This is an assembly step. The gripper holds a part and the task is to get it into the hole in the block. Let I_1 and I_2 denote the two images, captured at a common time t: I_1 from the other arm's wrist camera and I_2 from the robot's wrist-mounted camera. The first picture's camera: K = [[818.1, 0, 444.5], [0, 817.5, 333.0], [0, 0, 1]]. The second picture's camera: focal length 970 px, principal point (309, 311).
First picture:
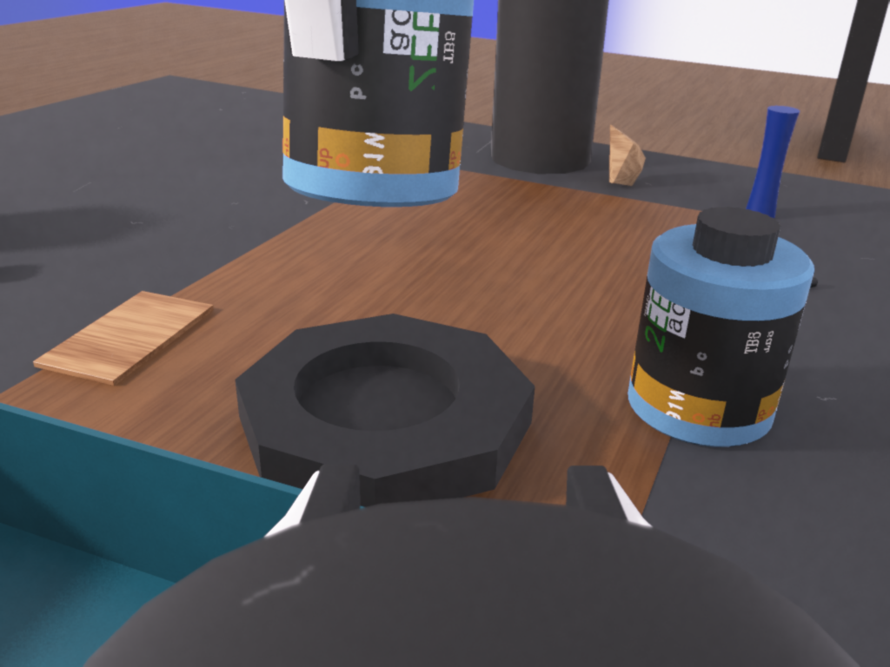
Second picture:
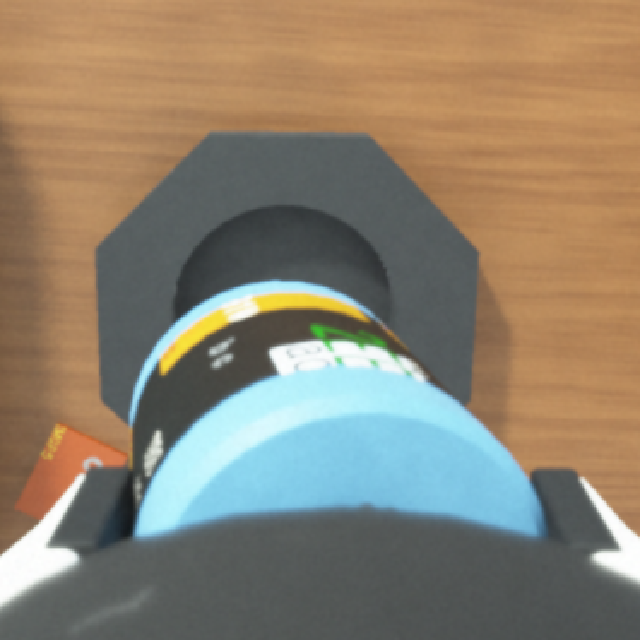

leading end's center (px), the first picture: (371, 188)
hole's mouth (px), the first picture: (377, 382)
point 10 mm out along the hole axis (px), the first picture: (377, 360)
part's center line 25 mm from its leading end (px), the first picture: (374, 112)
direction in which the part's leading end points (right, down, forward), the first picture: [-0.08, 0.93, 0.37]
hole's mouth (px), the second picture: (284, 317)
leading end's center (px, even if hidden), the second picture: (275, 418)
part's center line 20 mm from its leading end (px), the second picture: (291, 456)
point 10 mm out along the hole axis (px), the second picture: (285, 326)
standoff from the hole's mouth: 80.4 mm
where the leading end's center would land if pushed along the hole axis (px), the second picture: (273, 318)
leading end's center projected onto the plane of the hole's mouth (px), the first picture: (374, 386)
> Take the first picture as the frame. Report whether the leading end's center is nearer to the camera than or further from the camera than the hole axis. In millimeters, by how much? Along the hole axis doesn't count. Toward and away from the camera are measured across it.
3.2 mm nearer
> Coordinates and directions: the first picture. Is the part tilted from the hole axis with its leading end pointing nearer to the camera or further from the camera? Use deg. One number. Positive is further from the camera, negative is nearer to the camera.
-7
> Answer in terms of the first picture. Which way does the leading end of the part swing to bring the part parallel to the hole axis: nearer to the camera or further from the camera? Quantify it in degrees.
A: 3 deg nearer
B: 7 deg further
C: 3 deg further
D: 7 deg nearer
B
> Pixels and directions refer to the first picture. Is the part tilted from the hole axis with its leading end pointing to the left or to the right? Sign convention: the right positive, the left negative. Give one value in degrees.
-3
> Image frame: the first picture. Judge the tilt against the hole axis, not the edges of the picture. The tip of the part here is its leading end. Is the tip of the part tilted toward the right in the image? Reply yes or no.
no
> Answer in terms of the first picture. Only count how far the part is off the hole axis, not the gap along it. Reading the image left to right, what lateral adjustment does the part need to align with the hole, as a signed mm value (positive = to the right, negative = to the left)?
+1.2 mm
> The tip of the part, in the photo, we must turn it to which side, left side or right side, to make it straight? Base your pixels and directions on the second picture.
right
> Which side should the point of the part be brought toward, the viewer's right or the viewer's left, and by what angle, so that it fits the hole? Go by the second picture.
The viewer's right, 8°
